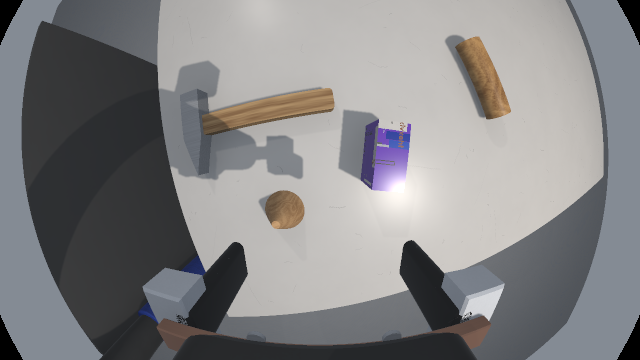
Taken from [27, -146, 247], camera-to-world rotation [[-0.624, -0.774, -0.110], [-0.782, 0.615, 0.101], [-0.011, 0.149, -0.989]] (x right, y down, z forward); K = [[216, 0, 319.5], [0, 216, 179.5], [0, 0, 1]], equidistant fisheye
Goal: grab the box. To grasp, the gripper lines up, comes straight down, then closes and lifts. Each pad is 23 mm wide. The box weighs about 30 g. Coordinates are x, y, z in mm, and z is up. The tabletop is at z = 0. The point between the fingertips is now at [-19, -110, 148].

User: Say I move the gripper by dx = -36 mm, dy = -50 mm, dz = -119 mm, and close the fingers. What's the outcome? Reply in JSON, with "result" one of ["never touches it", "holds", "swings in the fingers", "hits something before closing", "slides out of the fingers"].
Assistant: {"result": "never touches it"}

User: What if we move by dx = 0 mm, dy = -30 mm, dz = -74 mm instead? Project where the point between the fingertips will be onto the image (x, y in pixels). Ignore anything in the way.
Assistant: [351, 196]

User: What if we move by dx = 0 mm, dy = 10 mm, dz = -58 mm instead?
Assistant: [313, 231]

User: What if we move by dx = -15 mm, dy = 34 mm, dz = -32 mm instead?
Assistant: [298, 278]

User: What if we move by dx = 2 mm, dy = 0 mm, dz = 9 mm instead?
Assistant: [321, 269]
